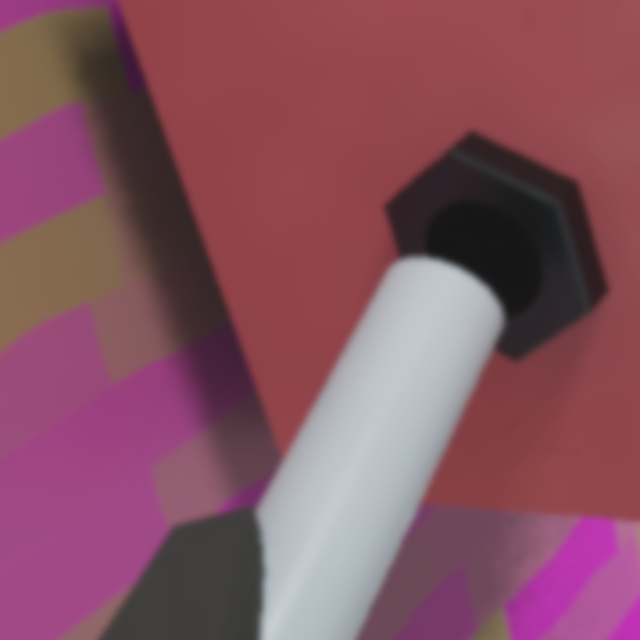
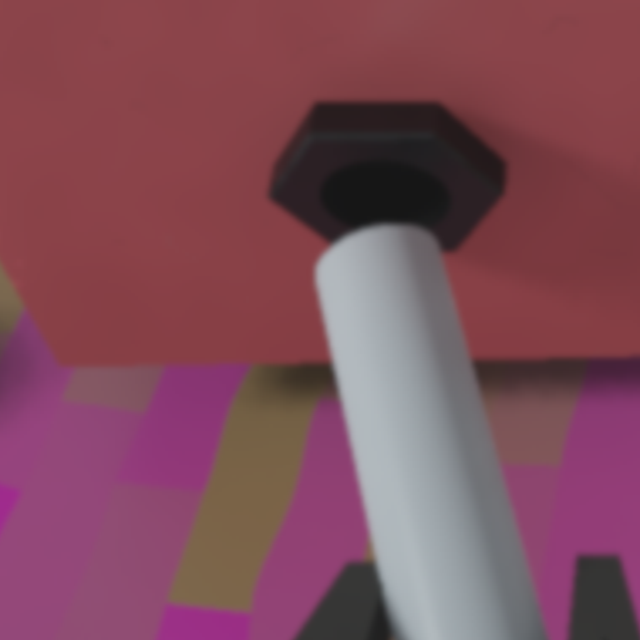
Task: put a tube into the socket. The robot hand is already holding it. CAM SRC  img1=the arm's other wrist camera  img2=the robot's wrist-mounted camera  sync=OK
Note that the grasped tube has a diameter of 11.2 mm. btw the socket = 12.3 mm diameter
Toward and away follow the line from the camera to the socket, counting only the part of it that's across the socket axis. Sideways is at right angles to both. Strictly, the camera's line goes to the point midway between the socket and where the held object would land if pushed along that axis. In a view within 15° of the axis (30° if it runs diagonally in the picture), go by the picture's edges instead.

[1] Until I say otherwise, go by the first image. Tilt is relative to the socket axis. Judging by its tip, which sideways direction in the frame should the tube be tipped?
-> Right
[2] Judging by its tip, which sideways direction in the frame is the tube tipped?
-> Left
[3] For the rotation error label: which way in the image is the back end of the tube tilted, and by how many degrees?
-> Right, 14°
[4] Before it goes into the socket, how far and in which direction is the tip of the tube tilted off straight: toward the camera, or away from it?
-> 11° toward the camera
